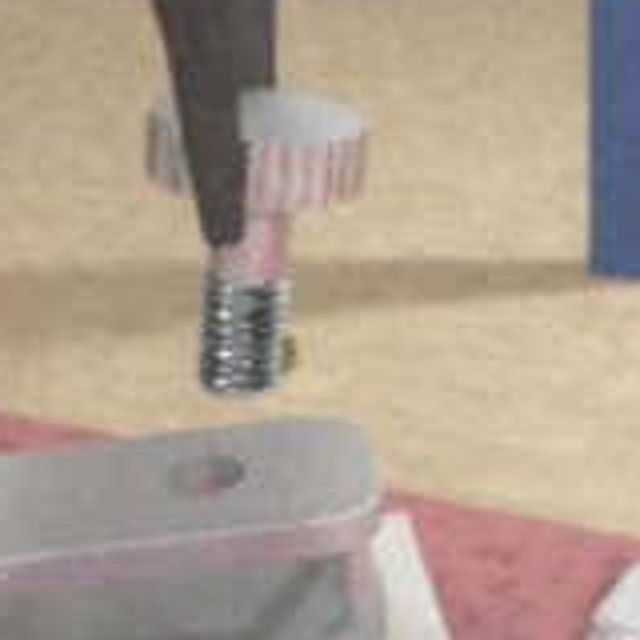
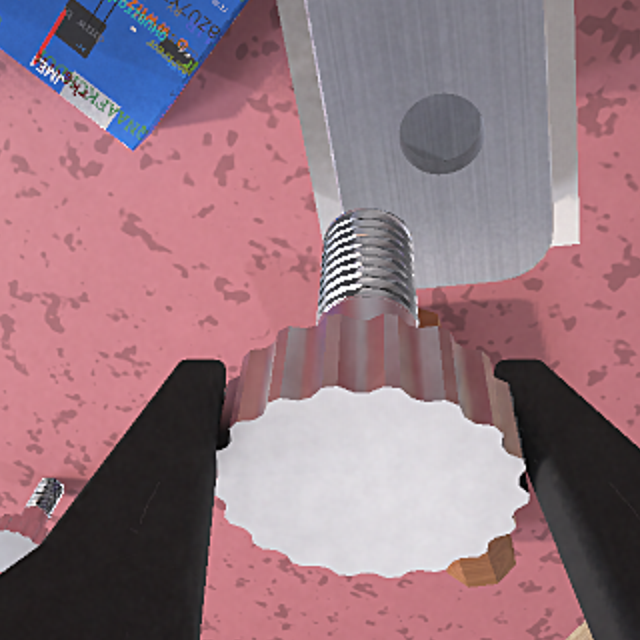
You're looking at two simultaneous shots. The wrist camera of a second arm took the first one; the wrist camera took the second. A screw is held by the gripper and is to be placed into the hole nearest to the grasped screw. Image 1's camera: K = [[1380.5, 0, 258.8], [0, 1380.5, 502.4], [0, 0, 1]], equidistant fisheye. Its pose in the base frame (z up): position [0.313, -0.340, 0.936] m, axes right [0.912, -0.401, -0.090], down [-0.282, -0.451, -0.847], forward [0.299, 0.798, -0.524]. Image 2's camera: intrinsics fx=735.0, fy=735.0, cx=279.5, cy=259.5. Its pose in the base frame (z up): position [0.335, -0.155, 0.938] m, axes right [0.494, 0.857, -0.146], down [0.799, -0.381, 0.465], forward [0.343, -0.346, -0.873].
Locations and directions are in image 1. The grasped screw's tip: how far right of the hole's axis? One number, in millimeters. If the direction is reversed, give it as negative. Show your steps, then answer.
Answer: Leading end at [236, 382], hole at [203, 475]
Gap along the axis ≈ 20.8 mm
Pushed straight in, it lands at [250, 508]
Its miss has a component of 42.8 px right
Scale that way ≈ 6.64 px/mm
Offset = 42.8 / 6.64 = 6.4 mm
=> +6.4
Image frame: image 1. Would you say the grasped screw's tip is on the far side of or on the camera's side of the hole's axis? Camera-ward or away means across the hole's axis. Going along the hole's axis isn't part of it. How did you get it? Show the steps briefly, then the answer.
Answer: Image 1: leading end at [236, 382], hole at [203, 475]
Image 2: leading end at [367, 242], hole at [441, 135]
Let g be the gap along the axis, d the offset away from image 1's camera, and s the offset to the right in image 1
s ≈ 6.5 mm
In image 1 it looks 12.3 mm out along the axis: 0.86 g + 0.5 d - 0.01 s = 12.3
In image 2 it looks -11.4 mm across the axis (right is positive): 1.0 d - 0.05 s = -11.4
Solving: g = 20.8 mm, d = -11.1 mm
=> Camera's side
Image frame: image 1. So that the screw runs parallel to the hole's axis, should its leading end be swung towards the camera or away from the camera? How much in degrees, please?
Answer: Away, 1 deg
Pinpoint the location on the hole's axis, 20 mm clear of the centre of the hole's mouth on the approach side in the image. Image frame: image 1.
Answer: [188, 358]
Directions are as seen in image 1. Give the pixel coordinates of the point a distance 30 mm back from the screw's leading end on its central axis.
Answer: [254, 176]
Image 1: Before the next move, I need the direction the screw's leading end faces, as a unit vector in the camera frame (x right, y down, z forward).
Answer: [-0.09, 0.86, 0.50]
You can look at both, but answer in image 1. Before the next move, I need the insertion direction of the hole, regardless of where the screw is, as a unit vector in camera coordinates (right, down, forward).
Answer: [0.09, 0.85, 0.52]
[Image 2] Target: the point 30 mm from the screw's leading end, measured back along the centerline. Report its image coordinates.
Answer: [366, 419]
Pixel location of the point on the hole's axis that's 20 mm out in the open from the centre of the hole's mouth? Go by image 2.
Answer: [448, 185]
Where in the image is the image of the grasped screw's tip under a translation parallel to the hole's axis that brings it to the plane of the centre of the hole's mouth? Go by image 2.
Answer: [373, 183]
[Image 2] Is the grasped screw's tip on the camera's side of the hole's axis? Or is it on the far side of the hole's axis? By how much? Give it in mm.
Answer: Far side, 7.5 mm
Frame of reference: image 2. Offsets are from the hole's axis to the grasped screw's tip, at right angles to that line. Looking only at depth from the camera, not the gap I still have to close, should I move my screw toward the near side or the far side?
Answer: Toward the near side.
